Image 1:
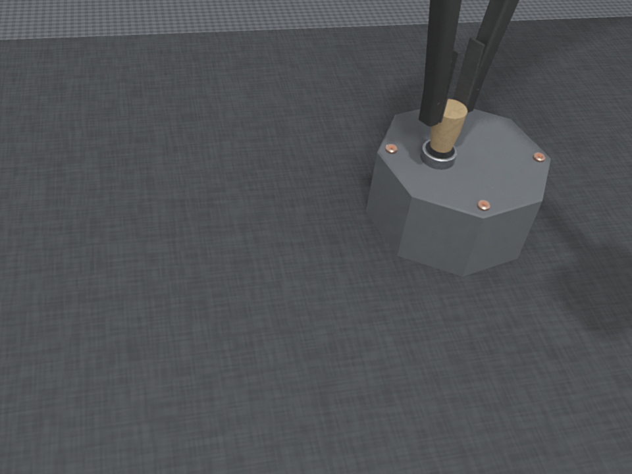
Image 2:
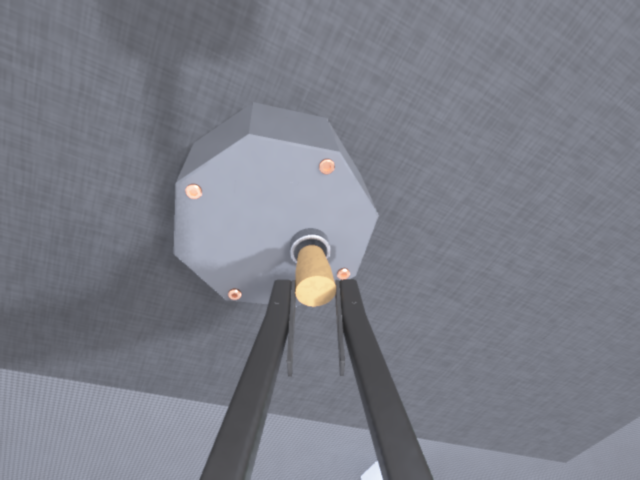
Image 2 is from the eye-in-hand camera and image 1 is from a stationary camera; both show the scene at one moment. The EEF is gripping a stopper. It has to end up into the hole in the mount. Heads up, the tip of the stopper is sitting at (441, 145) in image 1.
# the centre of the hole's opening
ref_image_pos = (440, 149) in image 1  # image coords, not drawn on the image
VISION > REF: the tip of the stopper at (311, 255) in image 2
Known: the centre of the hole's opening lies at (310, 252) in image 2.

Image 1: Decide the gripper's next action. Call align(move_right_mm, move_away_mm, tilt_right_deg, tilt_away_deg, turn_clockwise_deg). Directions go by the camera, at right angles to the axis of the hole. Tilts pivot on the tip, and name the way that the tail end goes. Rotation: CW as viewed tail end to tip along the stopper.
align(0.0, -0.1, 0, 0, 0)
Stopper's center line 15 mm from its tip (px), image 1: (447, 123)
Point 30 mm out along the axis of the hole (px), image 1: (452, 103)
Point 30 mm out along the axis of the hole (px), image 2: (316, 296)
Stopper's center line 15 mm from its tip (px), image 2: (314, 276)
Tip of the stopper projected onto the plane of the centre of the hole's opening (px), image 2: (310, 252)
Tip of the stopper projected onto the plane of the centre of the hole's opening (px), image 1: (440, 149)
